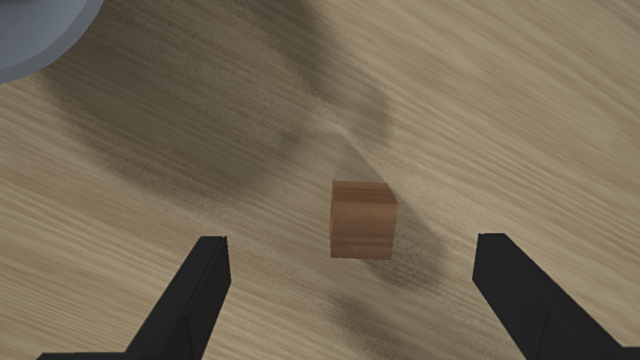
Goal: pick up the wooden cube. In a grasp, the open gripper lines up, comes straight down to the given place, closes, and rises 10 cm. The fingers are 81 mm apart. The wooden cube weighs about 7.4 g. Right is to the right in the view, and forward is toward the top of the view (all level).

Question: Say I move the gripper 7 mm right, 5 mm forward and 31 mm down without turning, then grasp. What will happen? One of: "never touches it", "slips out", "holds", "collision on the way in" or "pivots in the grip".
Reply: holds
